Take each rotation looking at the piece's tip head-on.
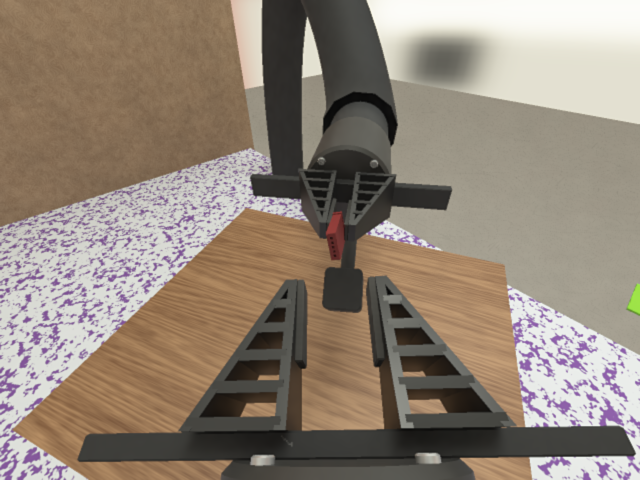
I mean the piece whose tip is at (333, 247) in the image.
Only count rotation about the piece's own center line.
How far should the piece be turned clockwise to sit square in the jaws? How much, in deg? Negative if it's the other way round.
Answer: 12

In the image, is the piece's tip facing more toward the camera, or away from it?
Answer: toward

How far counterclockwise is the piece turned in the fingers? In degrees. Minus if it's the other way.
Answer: 12
